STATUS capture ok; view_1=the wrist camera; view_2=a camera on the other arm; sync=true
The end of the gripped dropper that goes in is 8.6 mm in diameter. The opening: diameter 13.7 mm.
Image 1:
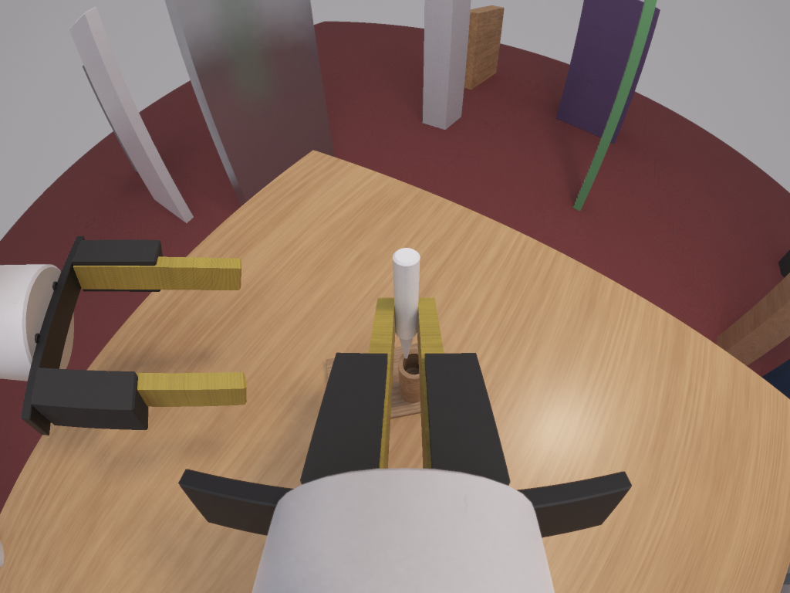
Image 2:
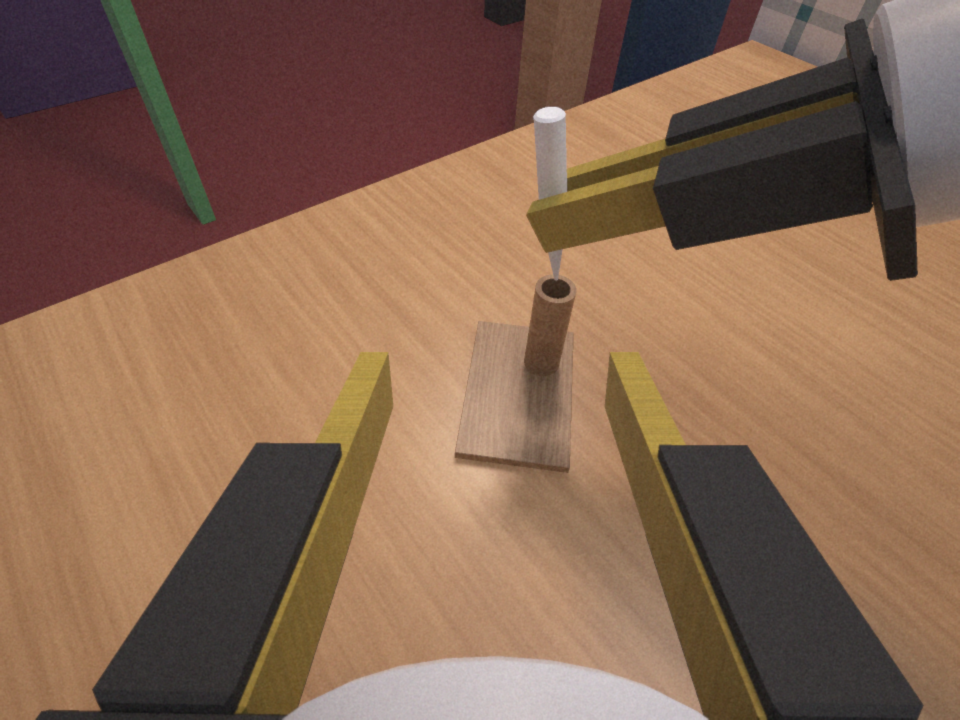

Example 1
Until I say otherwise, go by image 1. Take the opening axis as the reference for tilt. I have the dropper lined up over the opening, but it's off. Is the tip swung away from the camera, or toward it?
Toward the camera.
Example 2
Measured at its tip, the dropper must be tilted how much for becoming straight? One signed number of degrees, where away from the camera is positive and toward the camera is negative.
+10°
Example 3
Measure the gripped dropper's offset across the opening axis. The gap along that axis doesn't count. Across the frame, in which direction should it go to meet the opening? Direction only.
right
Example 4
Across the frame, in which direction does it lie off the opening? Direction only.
left
